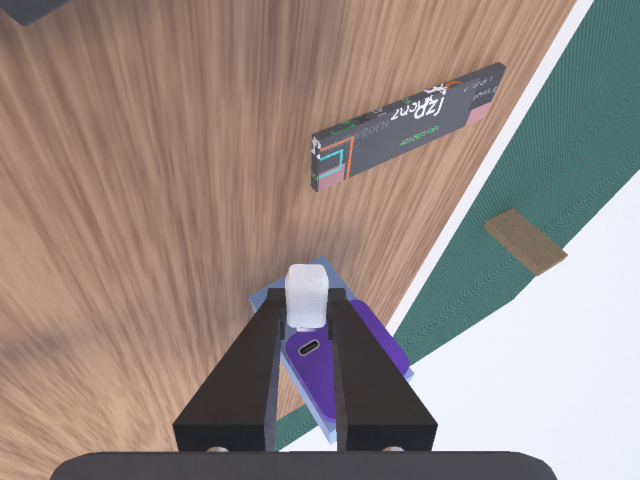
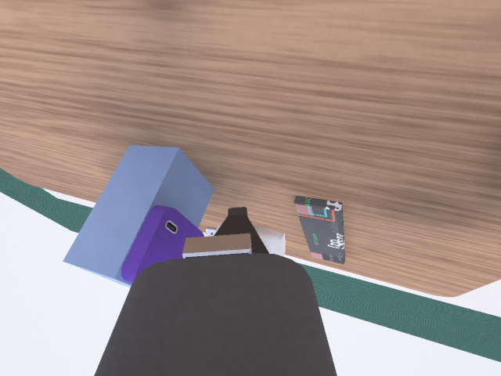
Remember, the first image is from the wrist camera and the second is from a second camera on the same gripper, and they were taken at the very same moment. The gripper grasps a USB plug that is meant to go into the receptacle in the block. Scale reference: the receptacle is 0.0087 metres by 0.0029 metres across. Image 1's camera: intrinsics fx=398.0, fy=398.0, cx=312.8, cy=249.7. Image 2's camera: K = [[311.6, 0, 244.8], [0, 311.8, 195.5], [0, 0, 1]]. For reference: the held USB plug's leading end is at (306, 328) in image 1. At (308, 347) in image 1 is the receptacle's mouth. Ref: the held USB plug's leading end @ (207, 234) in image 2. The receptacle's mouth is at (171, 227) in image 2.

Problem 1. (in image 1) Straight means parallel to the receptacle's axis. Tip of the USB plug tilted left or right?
Left
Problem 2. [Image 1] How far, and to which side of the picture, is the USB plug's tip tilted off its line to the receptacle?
4° to the left
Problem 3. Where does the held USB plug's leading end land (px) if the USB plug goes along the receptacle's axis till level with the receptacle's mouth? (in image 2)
(171, 227)
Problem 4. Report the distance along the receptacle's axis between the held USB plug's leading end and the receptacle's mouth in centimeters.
2.15 cm
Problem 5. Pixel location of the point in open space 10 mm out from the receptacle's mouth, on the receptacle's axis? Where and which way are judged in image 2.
(187, 230)
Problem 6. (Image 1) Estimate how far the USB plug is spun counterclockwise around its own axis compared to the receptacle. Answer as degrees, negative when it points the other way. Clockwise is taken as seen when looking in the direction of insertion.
-32
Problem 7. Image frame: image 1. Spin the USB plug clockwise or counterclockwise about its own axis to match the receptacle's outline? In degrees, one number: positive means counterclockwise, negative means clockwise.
32
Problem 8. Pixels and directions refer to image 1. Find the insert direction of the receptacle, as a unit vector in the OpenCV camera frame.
[0.04, 0.54, 0.84]
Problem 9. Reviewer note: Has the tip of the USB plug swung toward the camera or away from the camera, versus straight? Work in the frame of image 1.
The tip has swung 7° toward the camera.
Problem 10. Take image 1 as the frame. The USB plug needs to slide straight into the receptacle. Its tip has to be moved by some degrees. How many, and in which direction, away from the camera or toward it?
7 degrees, away from the camera.
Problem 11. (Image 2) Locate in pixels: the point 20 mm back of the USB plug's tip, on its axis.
(247, 240)
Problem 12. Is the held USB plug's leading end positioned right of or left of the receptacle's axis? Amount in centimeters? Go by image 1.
0.01 cm right
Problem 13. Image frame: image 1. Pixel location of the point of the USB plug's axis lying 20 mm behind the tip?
(306, 300)
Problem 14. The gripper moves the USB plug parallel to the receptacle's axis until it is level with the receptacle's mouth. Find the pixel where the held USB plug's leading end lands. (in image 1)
(309, 347)
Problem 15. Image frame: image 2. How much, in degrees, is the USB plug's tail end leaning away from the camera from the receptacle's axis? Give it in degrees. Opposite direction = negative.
8
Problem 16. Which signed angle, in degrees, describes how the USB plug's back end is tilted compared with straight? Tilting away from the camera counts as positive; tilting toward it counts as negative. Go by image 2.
+8°
